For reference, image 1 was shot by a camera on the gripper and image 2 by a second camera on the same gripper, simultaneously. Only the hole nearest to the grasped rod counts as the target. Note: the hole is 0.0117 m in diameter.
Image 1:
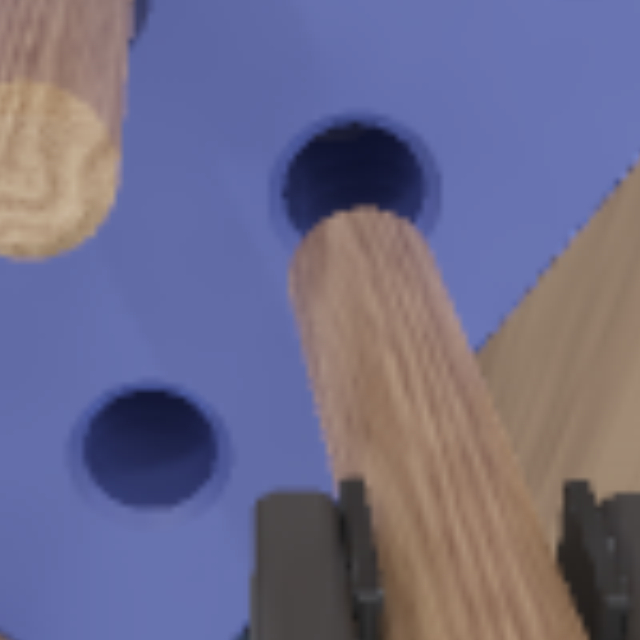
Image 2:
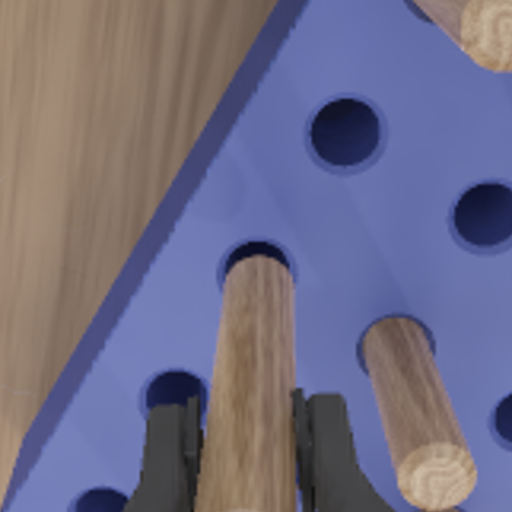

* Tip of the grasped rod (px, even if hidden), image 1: (359, 271)
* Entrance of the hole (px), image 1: (355, 197)
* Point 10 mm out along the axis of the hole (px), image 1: (363, 240)
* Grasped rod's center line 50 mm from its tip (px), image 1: (460, 586)
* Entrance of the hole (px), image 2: (257, 275)
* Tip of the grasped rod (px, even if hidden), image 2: (259, 285)
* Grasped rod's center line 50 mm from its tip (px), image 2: (250, 436)
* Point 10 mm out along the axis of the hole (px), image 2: (258, 297)
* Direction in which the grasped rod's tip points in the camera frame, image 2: [0.05, -0.40, 0.92]
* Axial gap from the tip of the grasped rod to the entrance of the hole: 0.010 m
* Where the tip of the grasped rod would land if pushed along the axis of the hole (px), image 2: (257, 262)
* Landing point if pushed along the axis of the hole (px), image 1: (350, 224)
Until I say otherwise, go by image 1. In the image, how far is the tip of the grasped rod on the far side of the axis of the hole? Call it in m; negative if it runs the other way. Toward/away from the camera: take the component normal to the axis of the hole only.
0.002
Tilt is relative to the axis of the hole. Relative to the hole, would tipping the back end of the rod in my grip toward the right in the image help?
No
